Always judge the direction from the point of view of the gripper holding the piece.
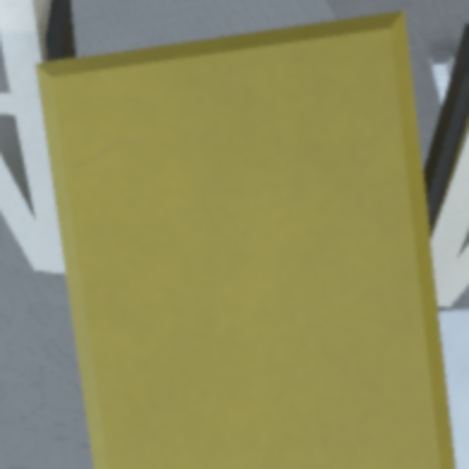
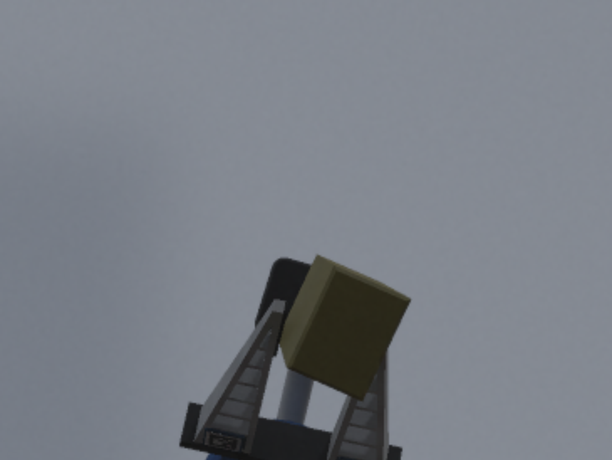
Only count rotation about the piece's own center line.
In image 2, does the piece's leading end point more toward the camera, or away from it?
Toward
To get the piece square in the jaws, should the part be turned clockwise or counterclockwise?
Clockwise
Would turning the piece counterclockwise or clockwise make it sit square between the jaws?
Clockwise
